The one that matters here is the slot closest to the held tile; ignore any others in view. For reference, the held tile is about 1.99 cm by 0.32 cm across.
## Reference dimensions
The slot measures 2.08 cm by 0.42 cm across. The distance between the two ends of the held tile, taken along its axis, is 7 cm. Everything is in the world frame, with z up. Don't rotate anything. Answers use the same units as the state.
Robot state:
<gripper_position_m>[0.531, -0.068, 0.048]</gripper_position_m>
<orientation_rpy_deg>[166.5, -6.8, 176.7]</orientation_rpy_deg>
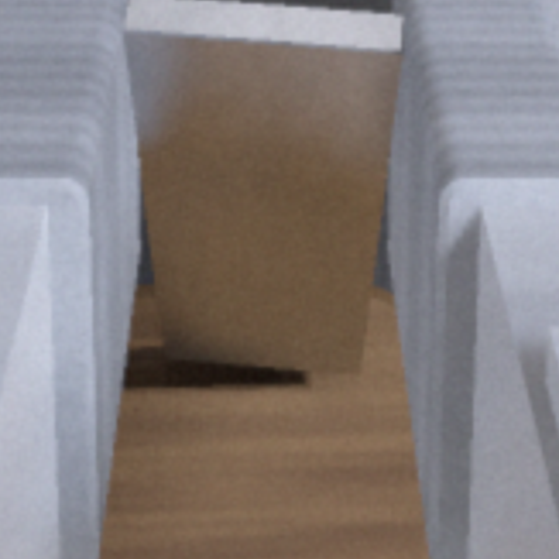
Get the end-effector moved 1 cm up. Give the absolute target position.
[0.531, -0.068, 0.058]

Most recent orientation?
[166.5, -6.8, 176.7]
